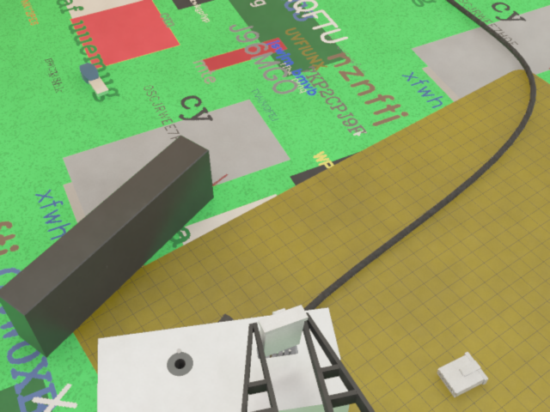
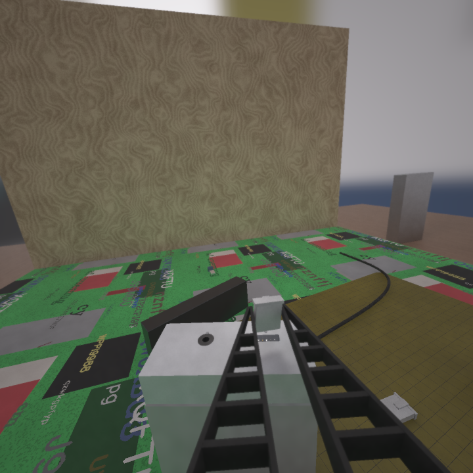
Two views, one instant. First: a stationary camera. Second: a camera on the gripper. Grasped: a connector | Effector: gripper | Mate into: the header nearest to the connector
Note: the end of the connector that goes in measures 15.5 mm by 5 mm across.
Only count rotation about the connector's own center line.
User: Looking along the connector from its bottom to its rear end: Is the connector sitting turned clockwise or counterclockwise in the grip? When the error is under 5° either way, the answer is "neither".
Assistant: clockwise

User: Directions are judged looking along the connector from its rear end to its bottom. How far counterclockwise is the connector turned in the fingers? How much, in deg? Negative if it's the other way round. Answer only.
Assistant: 12

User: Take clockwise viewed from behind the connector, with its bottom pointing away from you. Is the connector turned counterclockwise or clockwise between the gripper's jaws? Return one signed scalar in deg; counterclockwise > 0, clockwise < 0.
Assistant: 12

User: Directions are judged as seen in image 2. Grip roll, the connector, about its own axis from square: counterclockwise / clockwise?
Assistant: counterclockwise
